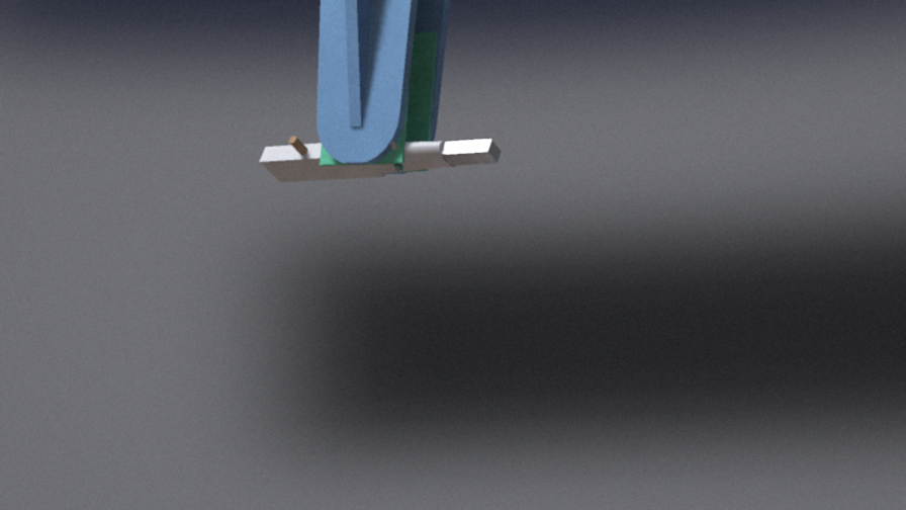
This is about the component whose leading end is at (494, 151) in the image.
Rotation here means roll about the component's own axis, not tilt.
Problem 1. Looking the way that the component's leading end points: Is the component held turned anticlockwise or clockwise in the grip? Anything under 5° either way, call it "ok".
anticlockwise

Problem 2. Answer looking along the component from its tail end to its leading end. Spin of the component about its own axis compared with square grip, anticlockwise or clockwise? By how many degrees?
anticlockwise, 24.9°

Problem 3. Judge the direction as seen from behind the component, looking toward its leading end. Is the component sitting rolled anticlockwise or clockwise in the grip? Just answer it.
anticlockwise
